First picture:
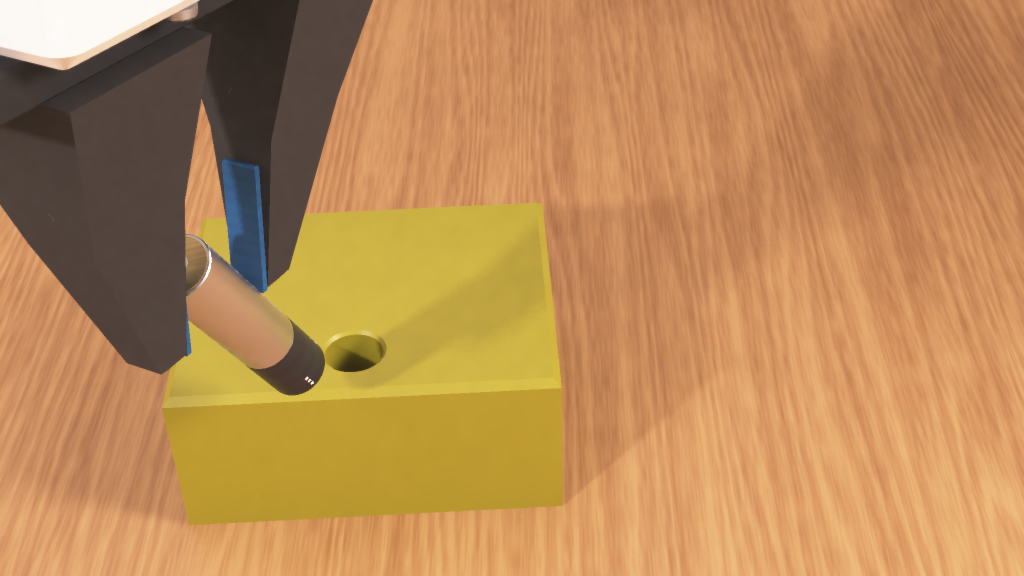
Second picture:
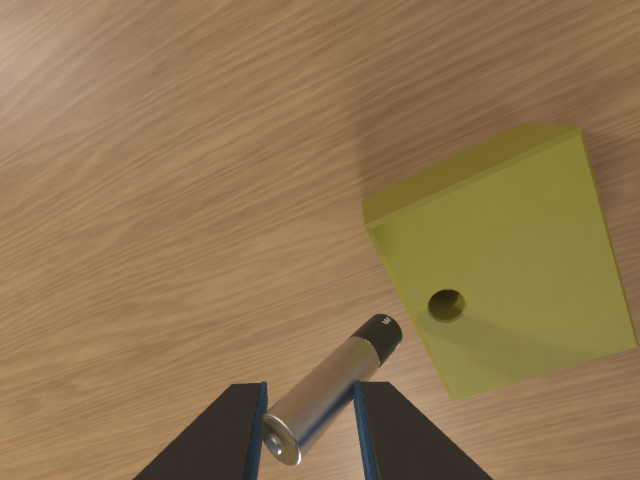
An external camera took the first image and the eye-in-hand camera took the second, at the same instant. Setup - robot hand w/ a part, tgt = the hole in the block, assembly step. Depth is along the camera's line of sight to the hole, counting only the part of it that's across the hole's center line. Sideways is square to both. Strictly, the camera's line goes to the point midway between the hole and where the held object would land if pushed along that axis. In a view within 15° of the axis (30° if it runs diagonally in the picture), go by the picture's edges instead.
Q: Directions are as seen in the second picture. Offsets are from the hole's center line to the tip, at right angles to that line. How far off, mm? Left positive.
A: 19.0 mm
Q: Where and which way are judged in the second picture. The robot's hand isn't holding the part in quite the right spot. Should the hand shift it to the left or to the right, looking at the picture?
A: It should shift it to the right.
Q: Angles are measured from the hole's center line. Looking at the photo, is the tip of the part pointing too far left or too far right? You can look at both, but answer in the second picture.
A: It's pointing too far right.
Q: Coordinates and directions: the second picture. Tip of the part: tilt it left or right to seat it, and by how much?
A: Left by 28.7°
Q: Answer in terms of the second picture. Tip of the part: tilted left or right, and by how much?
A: Right by 28.7°
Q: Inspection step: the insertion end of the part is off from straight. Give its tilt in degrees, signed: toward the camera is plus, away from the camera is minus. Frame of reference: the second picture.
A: -13.7°
